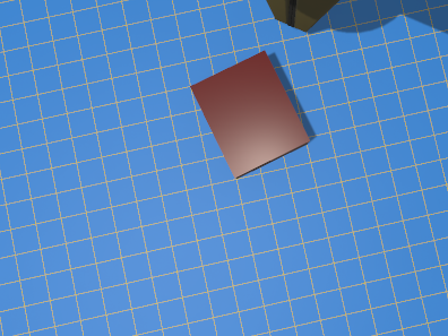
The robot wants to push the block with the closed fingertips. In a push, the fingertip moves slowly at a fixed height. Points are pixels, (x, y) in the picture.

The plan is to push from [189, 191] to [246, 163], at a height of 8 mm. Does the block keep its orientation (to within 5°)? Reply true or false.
false
